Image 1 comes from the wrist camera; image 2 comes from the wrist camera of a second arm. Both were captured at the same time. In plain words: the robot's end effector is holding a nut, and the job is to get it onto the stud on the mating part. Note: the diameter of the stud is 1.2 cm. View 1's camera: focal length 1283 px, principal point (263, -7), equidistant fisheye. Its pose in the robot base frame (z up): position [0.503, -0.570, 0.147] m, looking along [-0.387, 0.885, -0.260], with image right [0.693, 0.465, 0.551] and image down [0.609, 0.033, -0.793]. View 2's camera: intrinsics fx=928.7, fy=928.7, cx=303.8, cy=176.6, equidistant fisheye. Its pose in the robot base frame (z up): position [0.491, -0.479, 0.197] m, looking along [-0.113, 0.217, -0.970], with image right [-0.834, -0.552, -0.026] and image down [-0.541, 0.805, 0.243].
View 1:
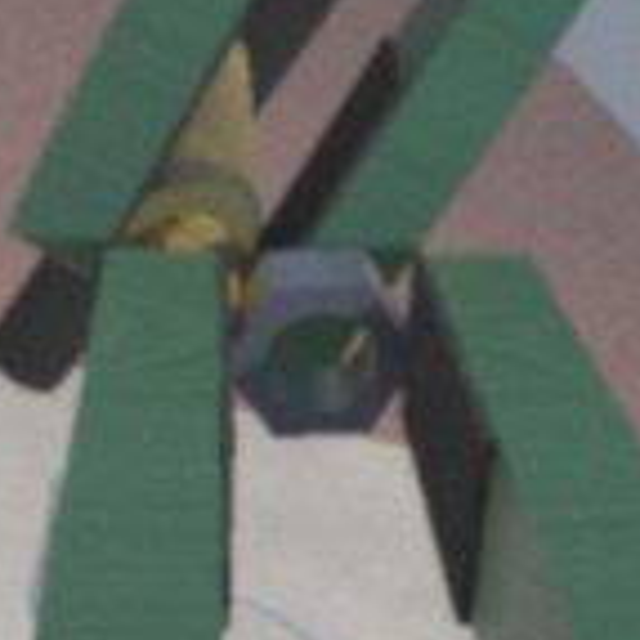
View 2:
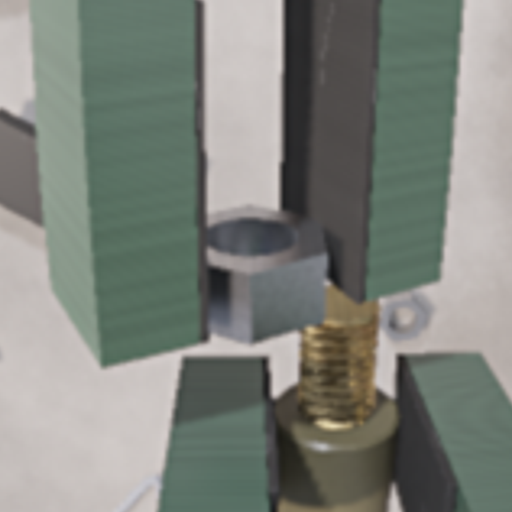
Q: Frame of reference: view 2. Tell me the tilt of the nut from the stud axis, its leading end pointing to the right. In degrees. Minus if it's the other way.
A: 0
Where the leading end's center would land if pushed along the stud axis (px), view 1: (312, 310)
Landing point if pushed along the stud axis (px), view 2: (250, 328)
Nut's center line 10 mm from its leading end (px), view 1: (320, 363)
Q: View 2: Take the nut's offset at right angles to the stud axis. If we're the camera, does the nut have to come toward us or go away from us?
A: away from us
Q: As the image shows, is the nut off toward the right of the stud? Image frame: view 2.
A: No
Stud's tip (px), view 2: (340, 301)
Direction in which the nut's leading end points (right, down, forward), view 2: [-0.02, 0.94, 0.35]
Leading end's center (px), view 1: (314, 323)
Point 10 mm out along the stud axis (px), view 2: (343, 239)
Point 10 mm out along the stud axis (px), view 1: (186, 351)
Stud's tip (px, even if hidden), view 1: (187, 313)
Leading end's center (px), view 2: (250, 305)
